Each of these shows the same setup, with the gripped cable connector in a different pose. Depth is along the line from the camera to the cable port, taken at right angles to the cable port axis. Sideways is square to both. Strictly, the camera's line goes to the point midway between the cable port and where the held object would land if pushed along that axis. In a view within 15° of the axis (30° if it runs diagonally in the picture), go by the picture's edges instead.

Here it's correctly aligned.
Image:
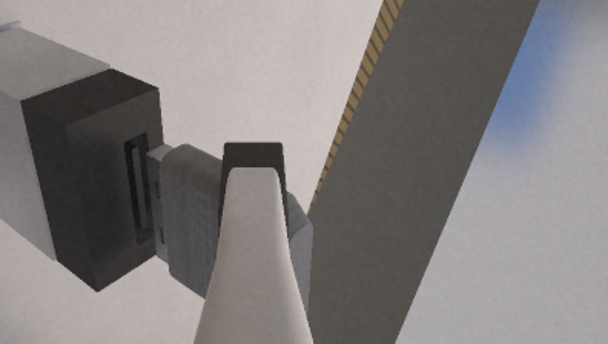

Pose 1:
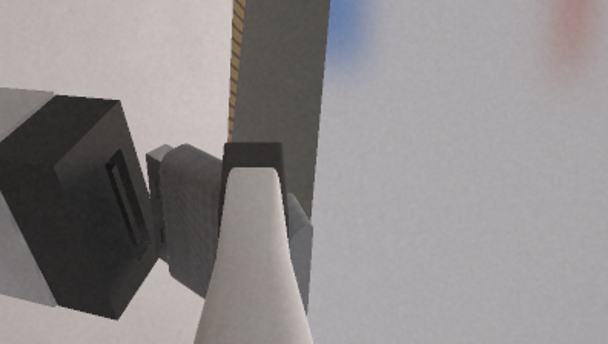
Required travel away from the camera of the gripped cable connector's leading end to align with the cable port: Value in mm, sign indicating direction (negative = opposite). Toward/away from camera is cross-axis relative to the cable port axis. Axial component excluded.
-2.3
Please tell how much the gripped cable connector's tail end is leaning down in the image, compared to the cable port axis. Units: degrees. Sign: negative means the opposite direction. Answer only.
16
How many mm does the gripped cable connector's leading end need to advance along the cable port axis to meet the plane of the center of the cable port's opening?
7.7 mm

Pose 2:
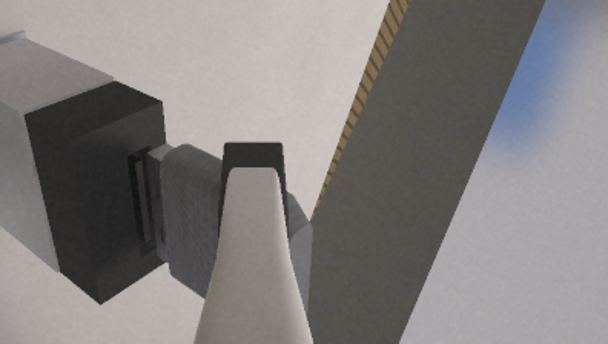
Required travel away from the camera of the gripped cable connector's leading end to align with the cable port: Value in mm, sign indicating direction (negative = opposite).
1.5
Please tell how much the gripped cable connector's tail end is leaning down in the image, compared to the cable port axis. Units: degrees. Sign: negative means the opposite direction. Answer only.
0
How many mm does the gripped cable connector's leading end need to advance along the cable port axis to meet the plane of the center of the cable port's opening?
5.8 mm

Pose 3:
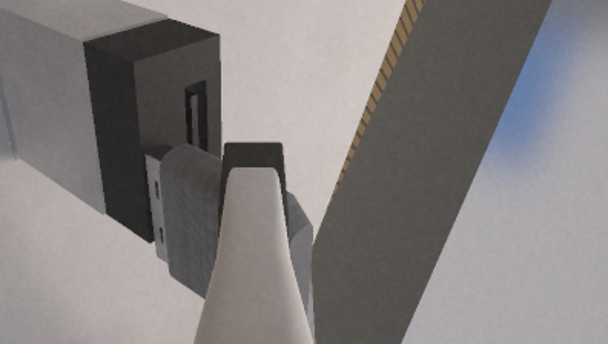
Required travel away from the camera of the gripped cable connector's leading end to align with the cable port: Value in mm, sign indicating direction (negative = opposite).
1.7
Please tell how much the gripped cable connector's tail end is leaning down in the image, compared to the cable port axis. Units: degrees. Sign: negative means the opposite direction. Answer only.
0
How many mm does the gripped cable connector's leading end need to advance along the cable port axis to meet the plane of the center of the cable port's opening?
0.3 mm

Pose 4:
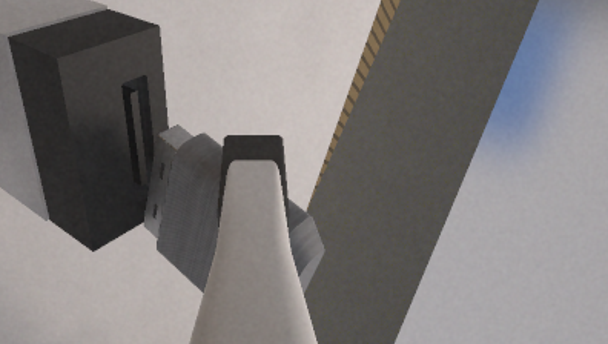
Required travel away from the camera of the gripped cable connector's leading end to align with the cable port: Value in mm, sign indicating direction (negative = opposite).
-6.7
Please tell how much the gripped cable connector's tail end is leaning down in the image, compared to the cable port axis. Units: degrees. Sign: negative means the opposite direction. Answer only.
11
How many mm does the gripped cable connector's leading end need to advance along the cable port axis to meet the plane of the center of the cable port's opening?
5.1 mm

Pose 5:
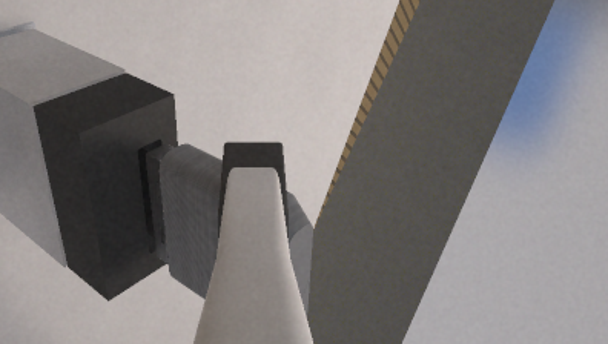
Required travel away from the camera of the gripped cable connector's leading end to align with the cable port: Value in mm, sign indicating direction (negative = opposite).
0.0
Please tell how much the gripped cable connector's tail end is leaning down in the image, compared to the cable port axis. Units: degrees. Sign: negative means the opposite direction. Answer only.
-1
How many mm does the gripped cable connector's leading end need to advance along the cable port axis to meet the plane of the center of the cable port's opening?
2.4 mm

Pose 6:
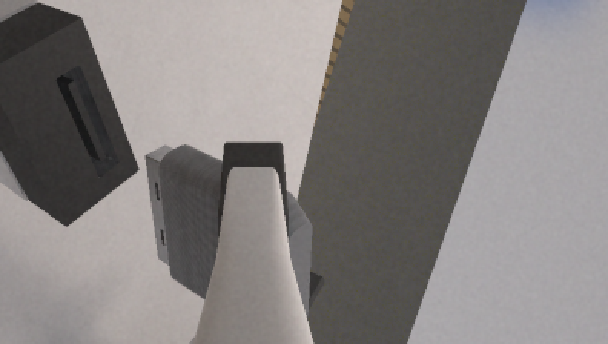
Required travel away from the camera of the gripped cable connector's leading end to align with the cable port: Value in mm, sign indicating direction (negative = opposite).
-13.8
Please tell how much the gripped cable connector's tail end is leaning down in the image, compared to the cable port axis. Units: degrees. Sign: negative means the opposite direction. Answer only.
0
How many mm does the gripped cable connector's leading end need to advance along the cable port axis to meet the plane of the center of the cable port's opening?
24.2 mm

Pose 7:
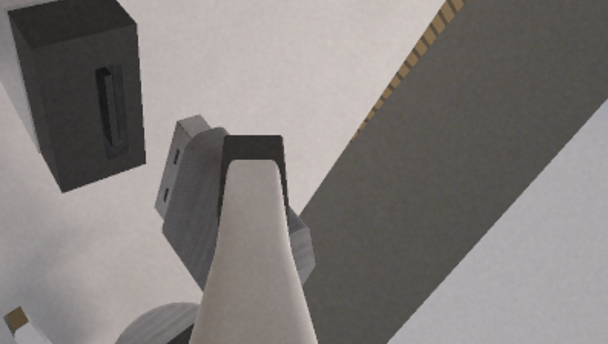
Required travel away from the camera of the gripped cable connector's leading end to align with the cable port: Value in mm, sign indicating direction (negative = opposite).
1.5
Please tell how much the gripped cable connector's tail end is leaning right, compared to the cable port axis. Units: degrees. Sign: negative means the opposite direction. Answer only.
1
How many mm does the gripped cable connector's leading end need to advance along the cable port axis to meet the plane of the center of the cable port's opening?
29.6 mm
